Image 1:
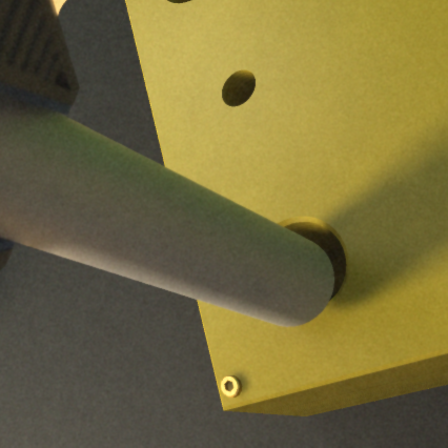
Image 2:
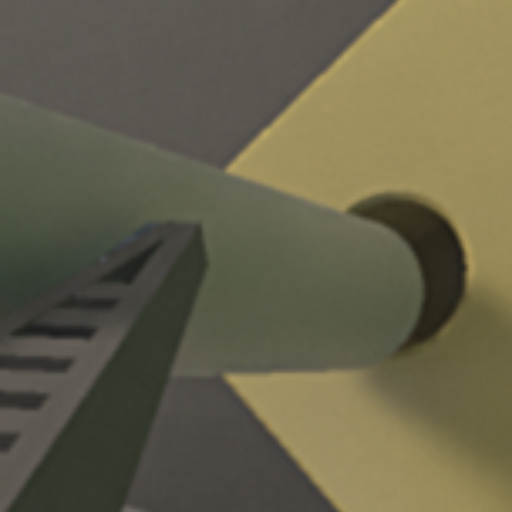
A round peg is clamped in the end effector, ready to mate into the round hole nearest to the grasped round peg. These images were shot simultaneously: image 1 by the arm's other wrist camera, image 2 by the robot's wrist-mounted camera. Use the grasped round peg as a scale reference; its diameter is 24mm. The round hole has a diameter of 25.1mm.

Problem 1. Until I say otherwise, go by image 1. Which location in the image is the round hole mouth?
(297, 265)
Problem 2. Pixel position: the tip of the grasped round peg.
(288, 280)
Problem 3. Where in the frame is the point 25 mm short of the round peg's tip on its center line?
(235, 259)
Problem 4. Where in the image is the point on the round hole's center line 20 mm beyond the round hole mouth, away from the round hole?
(256, 251)
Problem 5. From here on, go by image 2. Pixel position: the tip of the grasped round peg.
(348, 294)
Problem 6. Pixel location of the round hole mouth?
(391, 273)
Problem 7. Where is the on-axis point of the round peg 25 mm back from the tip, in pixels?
(290, 285)
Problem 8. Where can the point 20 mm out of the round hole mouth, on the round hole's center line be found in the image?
(345, 264)
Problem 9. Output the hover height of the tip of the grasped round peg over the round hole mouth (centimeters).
0.7
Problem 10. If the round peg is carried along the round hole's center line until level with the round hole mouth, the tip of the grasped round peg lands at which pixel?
(365, 296)
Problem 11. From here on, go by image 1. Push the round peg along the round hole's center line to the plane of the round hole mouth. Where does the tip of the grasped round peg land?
(302, 285)
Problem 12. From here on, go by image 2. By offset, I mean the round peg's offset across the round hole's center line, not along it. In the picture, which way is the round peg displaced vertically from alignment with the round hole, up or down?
Down
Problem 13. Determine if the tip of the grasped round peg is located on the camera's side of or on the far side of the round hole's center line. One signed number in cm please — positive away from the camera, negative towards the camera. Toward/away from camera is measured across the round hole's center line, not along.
+0.4
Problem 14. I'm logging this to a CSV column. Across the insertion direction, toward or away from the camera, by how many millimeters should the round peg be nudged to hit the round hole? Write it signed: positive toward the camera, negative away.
4
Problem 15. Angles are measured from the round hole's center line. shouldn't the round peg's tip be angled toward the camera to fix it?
yes
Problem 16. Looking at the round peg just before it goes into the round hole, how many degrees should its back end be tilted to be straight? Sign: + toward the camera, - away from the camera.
-3°
